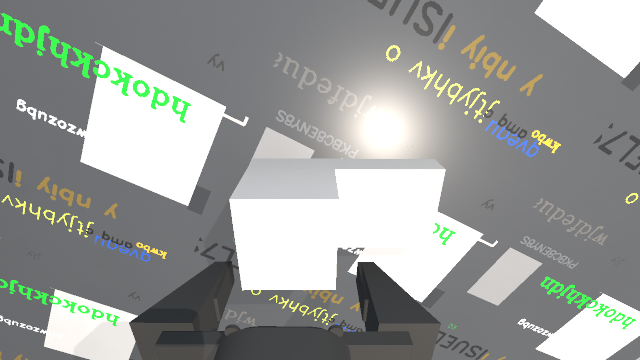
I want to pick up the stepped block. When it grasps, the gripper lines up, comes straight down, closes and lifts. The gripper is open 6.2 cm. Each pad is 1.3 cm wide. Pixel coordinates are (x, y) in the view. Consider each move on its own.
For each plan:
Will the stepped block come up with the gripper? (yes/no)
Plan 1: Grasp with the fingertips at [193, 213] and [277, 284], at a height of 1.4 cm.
no
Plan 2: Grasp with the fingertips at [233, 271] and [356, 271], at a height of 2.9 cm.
yes
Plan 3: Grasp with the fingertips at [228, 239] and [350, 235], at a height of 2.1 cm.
yes
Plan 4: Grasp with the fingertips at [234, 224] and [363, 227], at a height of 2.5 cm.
yes
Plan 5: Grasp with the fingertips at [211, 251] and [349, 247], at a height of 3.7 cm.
yes
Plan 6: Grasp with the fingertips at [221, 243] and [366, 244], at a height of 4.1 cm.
yes
